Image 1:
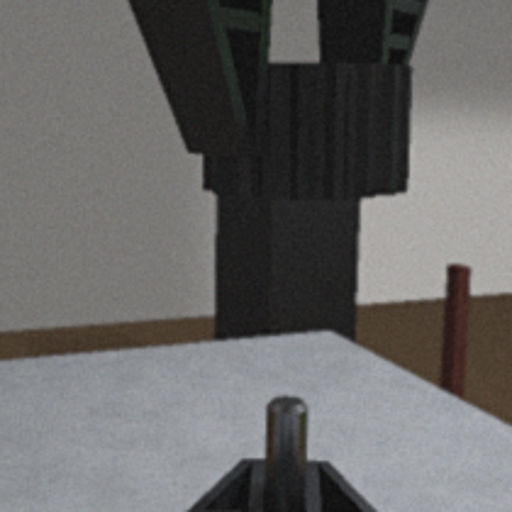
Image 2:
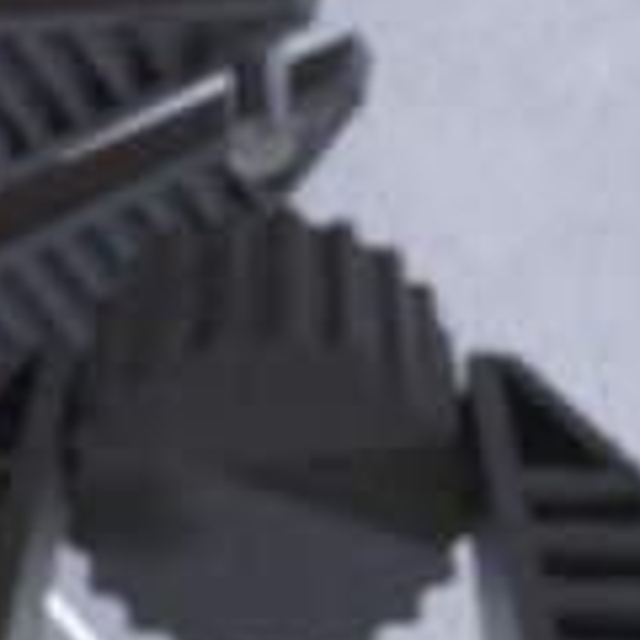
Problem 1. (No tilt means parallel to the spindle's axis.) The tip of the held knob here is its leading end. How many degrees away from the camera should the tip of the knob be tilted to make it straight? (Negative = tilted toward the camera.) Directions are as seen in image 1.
-1.9°

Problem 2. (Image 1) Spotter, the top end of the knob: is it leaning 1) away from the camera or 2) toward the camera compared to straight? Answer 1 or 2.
2

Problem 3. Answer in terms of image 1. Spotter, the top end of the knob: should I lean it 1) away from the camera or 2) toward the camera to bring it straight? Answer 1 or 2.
1

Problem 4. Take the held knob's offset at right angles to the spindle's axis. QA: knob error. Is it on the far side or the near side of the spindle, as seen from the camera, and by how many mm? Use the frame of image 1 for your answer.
Near side, 0.8 mm

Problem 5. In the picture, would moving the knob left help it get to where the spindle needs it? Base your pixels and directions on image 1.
Yes
